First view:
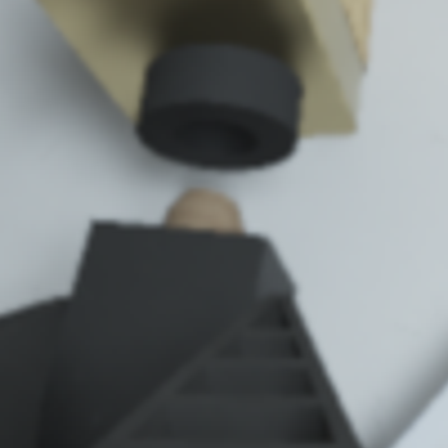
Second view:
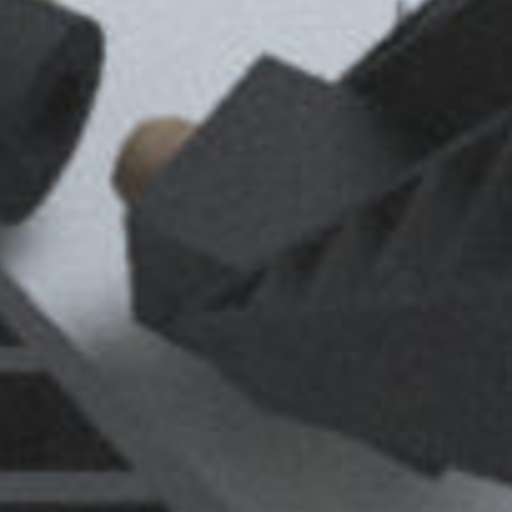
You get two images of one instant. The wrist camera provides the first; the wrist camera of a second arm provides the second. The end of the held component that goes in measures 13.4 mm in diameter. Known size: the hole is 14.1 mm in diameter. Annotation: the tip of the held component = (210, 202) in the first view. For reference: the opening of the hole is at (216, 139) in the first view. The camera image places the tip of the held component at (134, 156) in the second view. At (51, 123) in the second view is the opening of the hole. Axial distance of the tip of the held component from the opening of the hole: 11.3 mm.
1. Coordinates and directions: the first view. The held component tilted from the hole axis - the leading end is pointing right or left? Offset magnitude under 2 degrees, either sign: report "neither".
right

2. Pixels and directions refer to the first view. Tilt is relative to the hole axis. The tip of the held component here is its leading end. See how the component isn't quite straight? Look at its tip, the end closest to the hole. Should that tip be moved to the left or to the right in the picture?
Left

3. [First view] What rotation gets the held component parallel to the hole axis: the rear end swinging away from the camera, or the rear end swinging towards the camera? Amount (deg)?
2.9 degrees away

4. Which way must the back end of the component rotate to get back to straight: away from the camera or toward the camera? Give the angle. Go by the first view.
Away from the camera, 2.9°

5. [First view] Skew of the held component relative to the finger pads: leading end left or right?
right
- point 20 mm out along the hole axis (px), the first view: (203, 254)
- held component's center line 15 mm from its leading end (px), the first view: (188, 288)
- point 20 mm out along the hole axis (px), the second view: (197, 186)
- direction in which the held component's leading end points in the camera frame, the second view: [-0.82, -0.39, 0.43]
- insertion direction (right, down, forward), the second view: [-0.88, -0.38, 0.30]
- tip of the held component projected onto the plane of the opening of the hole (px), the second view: (53, 120)
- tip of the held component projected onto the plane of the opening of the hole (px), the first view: (217, 138)
